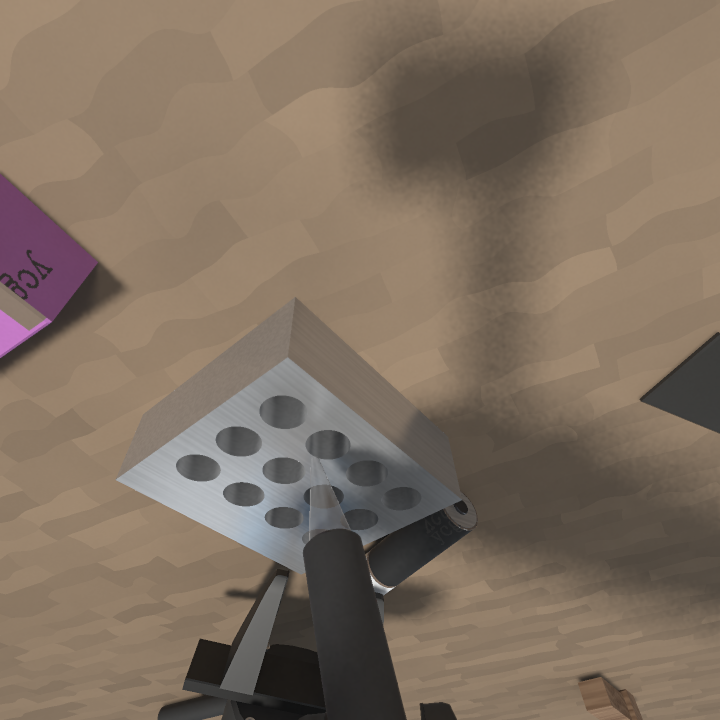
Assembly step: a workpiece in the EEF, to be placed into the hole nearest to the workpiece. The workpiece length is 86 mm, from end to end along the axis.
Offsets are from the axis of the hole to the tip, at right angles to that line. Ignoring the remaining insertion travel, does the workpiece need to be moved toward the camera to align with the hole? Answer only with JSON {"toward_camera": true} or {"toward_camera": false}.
{"toward_camera": false}

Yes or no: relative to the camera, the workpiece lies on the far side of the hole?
No

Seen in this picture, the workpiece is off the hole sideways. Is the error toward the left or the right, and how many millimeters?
Toward the left, 3.4 mm

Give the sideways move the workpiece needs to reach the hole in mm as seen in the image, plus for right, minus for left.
+3.4 mm

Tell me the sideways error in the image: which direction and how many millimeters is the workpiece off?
Left, 3.4 mm

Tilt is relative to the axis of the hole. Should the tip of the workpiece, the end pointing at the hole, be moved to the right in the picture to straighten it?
Yes

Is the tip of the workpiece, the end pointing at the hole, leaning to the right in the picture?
No

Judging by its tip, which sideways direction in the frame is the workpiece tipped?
Left
